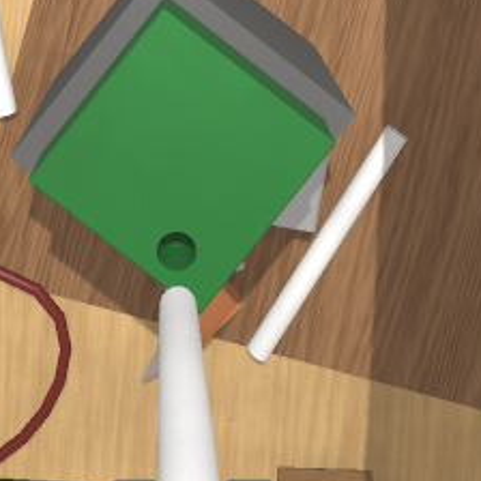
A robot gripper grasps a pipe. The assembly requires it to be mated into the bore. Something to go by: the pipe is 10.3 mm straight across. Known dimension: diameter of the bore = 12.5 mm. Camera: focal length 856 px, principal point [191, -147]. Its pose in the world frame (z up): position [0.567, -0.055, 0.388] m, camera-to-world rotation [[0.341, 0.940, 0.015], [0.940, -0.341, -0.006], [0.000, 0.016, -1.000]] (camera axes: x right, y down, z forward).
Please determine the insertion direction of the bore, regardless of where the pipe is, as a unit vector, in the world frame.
[0.00, 0.00, -1.00]
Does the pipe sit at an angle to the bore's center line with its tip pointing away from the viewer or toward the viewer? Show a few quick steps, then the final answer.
If it were straight, the pipe would be seen about 29° from end-on
It's seen about 15° from end-on
Its rear end leans 29 - 15 = 14° toward the viewer, so its tip points away from the viewer
Answer: Away
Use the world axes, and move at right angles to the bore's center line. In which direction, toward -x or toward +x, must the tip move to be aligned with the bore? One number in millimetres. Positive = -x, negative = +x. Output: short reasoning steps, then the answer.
Move to the right ≈ -1.0 mm, along [0.37, 0.93, 0.00]
Move away from the viewer ≈ 0.0 mm, along [0.93, -0.37, 0.00]
x: -1.0 × 0.37 + 0.0 × 0.93 = -0.4 mm
Answer: 0.4
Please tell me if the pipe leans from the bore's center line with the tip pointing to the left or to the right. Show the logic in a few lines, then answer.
Tip at [178, 306]
50 mm back along its center line: [182, 374]
If it were straight, that would be at [174, 431]
The difference has a component of 6.1 px to the right
At about 4.56 px/mm, that's 6.1 / 4.56 = 1.3 mm
Its rear end leans asin(1.3 / 50) = 1° that way, so its tip points to the left
Answer: Left
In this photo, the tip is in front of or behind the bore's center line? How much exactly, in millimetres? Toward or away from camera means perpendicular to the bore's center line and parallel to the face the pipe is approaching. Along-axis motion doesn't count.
0.0 mm
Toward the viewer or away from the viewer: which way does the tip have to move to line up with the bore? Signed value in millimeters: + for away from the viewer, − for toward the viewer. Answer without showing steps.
0.0
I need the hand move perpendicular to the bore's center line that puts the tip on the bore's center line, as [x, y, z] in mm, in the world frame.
[-0.4, -0.9, 0.0]
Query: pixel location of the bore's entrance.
[176, 251]
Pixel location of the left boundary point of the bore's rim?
[156, 250]
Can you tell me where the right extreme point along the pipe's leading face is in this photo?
[196, 306]
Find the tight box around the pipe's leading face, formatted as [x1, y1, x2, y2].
[159, 286, 196, 326]
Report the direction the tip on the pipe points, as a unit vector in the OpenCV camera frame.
[-0.03, 0.22, 0.98]
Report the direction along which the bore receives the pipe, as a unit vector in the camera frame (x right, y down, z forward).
[0.00, -0.02, 1.00]
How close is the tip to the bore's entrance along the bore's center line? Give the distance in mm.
31.5 mm
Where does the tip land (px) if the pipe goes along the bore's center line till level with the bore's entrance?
[179, 251]
